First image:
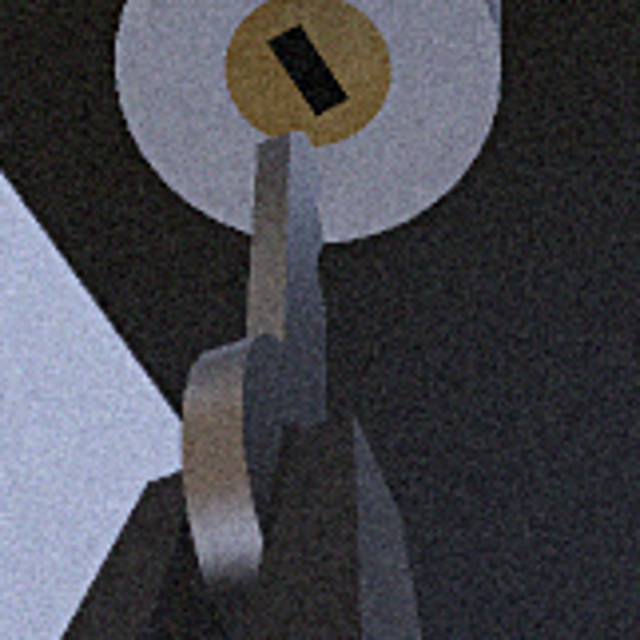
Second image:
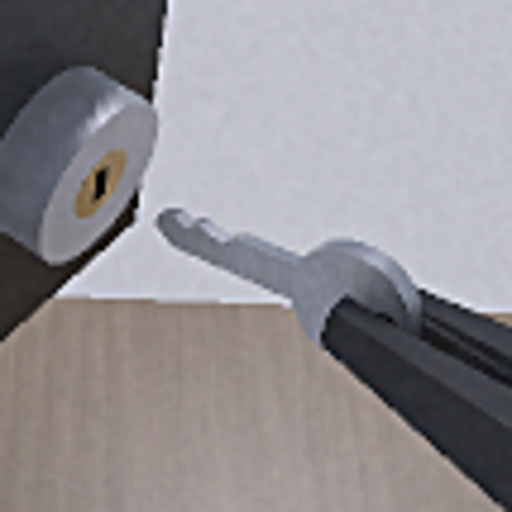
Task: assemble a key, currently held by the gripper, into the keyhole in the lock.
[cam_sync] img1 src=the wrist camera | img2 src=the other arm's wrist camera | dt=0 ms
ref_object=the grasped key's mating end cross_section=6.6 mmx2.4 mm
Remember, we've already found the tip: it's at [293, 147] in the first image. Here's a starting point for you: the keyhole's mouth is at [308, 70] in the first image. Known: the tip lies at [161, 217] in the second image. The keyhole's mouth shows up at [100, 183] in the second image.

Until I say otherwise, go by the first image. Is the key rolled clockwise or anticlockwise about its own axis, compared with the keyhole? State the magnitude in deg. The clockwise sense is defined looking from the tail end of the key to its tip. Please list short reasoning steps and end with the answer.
Across its tip, its midline runs from [277, 152] to [309, 141]
Matched to the keyhole, that would run from [278, 154] to [308, 139]
So it's rolled about 9° clockwise
Answer: 9 degrees clockwise
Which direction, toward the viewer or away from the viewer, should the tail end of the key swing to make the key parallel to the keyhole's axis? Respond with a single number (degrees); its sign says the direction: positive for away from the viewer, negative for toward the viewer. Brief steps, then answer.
Tip at [293, 147]
20 mm back along its center line: [287, 347]
If it were straight, that would be at [262, 298]
The difference has a component of 46.4 px away from the viewer
At about 14.6 px/mm, that's 46.4 / 14.6 = 3.2 mm
Its tail end leans asin(3.2 / 20) = 9° that way, so its tip points toward the viewer
Answer: -9
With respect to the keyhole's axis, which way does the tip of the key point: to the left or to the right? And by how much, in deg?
6 degrees left
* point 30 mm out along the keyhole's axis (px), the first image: [264, 277]
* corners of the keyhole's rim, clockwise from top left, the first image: [266, 41], [299, 23], [349, 98], [316, 116]
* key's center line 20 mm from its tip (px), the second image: [274, 268]
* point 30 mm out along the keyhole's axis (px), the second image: [260, 286]
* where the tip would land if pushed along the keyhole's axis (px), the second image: [102, 180]
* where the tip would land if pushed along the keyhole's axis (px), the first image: [307, 78]
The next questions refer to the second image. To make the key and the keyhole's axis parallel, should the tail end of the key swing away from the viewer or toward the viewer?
away
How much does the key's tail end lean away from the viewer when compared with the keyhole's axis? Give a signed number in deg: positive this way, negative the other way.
-8
